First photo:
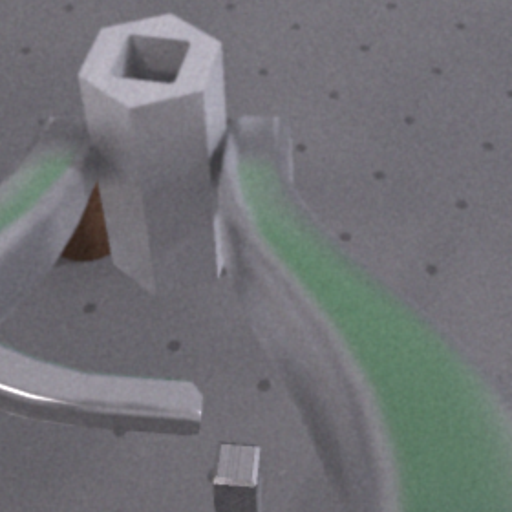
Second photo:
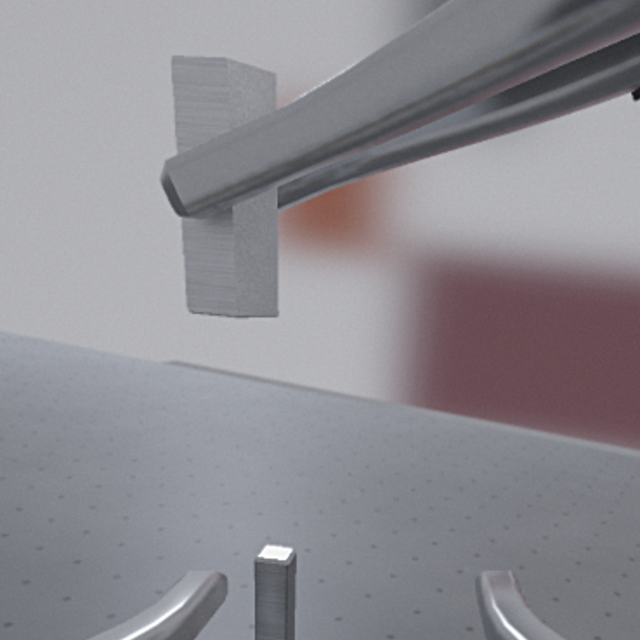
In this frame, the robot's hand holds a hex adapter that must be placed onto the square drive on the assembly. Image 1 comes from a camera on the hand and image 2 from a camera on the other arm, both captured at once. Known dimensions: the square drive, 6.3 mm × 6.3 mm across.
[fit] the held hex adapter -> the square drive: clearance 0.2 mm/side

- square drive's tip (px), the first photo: (236, 461)
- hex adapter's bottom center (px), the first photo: (173, 249)
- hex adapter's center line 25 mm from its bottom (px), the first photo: (155, 95)
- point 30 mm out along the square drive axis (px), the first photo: (230, 345)
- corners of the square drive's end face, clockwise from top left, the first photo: (220, 442), (256, 445), (252, 481), (215, 477)
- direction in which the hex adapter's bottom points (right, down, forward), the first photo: [0.01, 0.75, 0.66]
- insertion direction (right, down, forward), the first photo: [0.00, 0.74, 0.68]
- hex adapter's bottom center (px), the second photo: (232, 313)
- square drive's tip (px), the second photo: (276, 552)
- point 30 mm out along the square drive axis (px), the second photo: (277, 389)
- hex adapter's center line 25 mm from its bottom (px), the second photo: (224, 115)
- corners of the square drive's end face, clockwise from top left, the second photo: (266, 545), (293, 548), (286, 560), (257, 556)
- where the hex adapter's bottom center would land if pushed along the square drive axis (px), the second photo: (236, 565)
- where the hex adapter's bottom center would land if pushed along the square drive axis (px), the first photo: (193, 425)
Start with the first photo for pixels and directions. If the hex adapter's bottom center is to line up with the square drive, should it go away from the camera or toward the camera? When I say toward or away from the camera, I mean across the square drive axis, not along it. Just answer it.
toward
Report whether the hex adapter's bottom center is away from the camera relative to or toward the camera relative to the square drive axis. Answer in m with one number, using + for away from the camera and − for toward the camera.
0.0064
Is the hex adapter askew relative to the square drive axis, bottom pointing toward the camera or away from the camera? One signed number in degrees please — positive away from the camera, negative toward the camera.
-1
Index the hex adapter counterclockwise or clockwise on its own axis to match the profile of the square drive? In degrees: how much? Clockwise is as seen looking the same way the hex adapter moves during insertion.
counterclockwise, 6°
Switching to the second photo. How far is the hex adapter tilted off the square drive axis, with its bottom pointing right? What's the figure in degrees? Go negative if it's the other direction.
1
